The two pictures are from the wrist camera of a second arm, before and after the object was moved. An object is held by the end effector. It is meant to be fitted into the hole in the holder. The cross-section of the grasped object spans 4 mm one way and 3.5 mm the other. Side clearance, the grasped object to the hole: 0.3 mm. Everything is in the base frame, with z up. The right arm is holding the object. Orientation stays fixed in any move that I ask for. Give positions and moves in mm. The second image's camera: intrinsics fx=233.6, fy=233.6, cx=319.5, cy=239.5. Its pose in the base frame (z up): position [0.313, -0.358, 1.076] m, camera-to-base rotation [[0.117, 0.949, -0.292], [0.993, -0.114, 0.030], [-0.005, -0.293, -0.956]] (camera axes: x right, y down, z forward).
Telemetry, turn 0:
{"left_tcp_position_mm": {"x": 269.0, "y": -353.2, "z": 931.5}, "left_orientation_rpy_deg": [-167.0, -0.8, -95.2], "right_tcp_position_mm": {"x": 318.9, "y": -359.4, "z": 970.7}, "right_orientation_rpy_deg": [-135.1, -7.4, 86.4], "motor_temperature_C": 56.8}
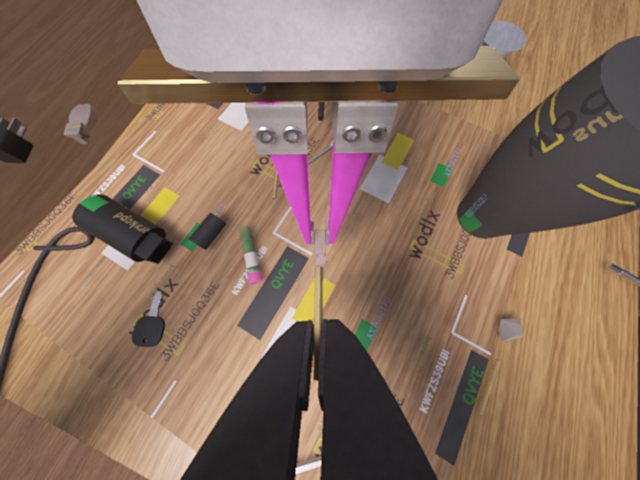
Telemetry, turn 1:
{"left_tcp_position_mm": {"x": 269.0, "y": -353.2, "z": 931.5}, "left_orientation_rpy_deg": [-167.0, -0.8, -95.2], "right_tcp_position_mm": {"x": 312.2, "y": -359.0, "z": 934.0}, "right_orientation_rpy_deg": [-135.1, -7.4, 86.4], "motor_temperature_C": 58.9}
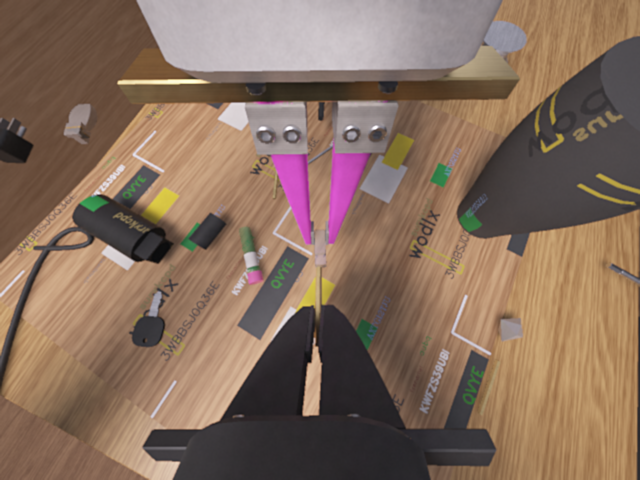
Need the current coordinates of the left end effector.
{"x": 269.0, "y": -353.2, "z": 931.5}

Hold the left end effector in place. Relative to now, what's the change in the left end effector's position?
{"x": 0.0, "y": 0.0, "z": 0.0}

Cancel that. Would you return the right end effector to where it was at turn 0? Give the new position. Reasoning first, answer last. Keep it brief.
Now at {"x": 312.2, "y": -359.0, "z": 934.0}
Move by {"x": 6.7, "y": -0.4, "z": 36.7}
x: 312.2 + 6.7 = 318.9
y: -359.0 - 0.4 = -359.4
z: 934.0 + 36.7 = 970.7
Answer: {"x": 318.9, "y": -359.4, "z": 970.7}
